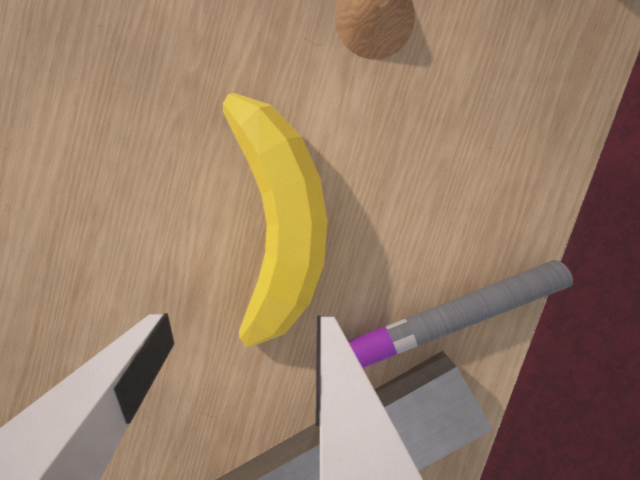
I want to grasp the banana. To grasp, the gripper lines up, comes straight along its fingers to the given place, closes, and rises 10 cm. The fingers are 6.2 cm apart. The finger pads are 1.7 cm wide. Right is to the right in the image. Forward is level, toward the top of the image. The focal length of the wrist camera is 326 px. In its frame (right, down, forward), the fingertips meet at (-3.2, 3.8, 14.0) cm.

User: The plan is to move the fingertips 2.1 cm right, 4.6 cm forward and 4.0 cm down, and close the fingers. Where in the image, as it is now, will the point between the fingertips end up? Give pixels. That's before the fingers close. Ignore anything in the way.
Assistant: (297, 219)

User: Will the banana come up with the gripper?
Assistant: Yes
